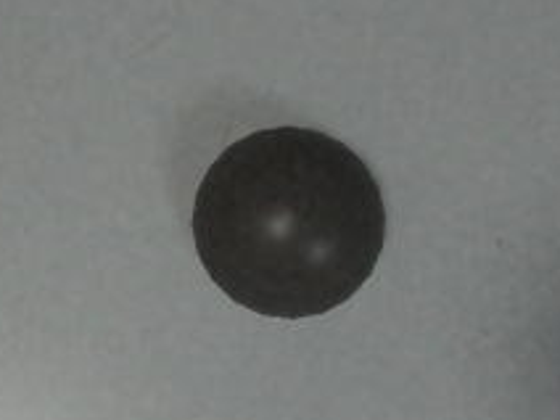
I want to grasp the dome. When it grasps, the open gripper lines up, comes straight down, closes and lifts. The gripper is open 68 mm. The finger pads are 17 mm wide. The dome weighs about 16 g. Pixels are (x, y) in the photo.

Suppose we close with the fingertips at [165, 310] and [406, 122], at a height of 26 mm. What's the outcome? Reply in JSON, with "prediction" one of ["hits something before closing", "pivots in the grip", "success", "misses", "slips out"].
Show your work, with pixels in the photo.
Way in: clear.
Between the pads: nothing. They close 2 mm short of it.
Answer: {"prediction": "misses"}
